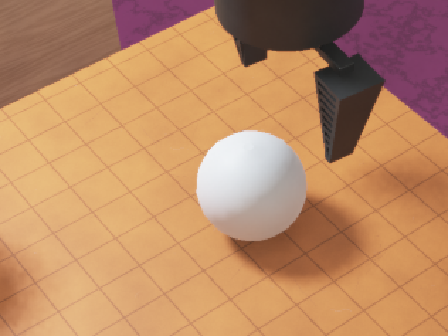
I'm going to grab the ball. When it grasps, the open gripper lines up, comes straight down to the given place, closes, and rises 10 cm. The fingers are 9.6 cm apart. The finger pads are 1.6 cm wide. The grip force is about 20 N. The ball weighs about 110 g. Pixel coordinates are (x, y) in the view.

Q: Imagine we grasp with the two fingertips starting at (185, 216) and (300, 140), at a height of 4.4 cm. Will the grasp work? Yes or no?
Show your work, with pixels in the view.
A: Way in: clear.
The fingers overlap it by 2.6 cm from their tips.
Width at the pads: 6.7 cm
Once gripped, the pads press on it about 10° from head-on.
Weight: about 110 g
Center of mass: (251, 186), 0.3 cm horizontally from the middle of where it's gripped
The pads can hold that.
Answer: Yes
